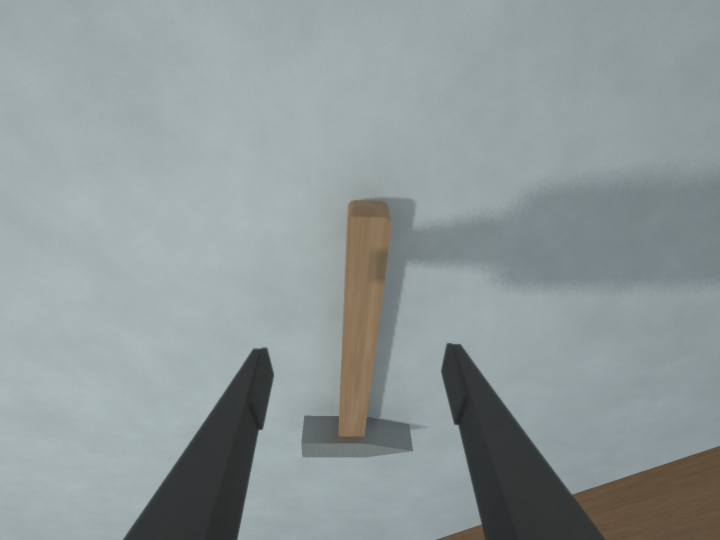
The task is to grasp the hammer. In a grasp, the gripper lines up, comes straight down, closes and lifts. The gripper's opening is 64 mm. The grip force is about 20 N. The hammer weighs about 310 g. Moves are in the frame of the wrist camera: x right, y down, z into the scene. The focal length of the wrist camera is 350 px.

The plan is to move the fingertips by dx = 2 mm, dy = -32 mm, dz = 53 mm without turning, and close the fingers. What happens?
It swings in the fingers, since they grip too far from its center of mass.

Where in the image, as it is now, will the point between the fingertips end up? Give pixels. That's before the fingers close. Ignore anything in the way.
(362, 271)
